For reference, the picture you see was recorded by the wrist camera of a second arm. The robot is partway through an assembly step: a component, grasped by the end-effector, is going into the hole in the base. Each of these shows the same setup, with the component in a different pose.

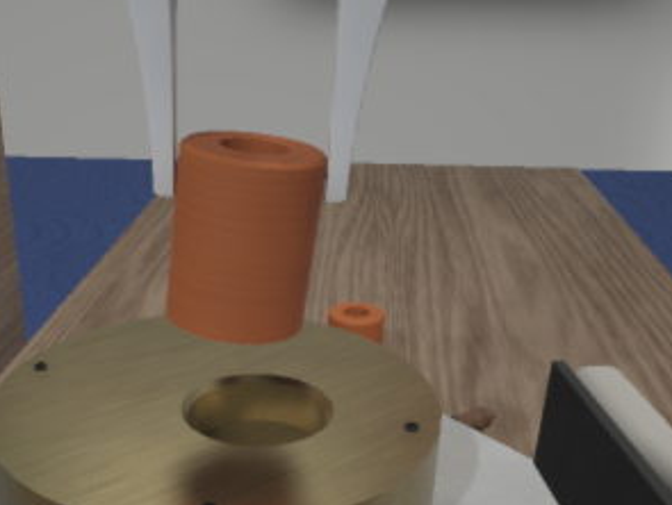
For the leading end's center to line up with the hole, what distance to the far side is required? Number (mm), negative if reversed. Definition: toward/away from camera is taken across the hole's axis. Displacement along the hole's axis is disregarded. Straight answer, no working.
-3.9

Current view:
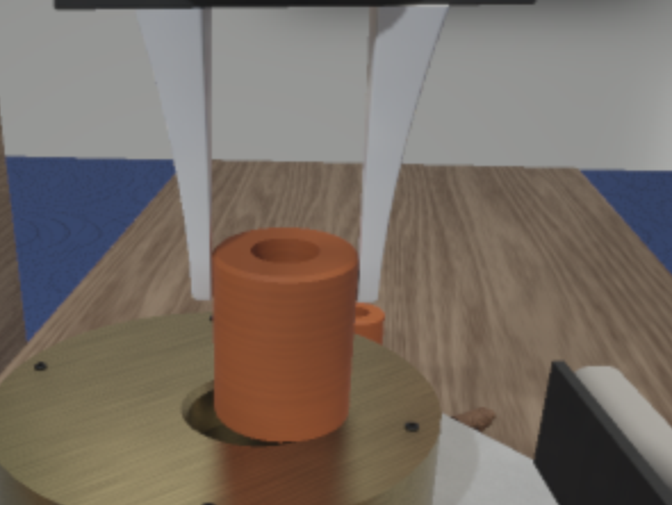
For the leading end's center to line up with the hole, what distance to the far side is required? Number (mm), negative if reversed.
0.3

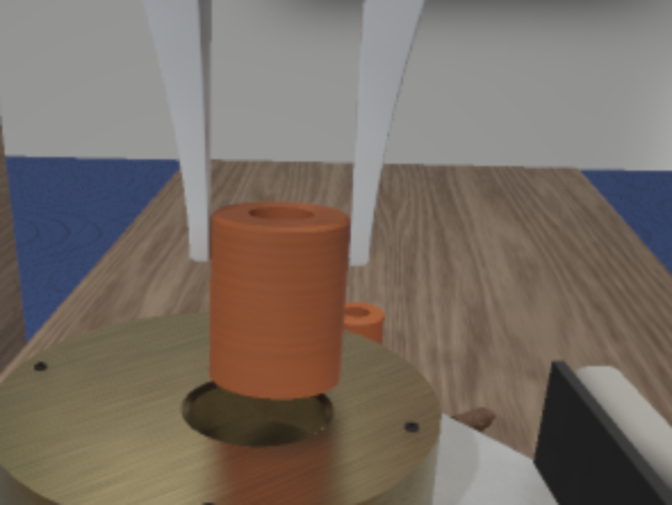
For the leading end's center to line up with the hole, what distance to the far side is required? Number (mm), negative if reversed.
-8.8

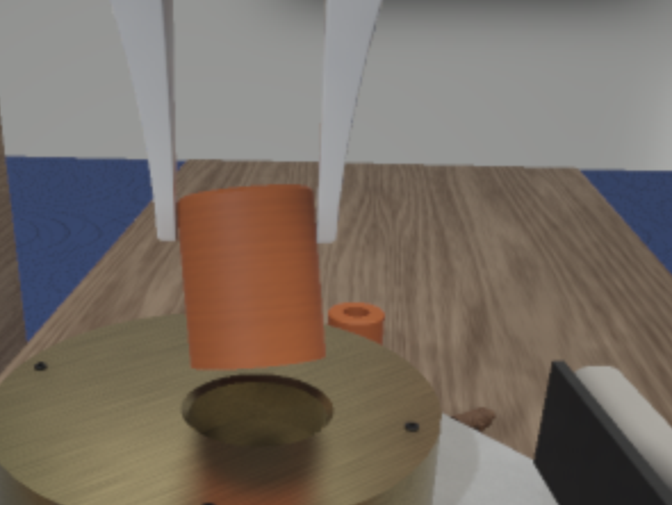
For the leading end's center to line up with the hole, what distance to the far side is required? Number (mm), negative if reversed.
-2.4

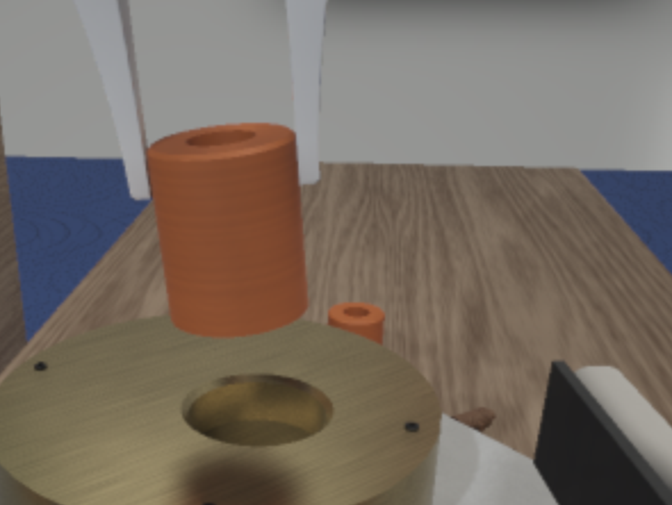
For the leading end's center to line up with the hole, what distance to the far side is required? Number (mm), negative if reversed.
-3.5
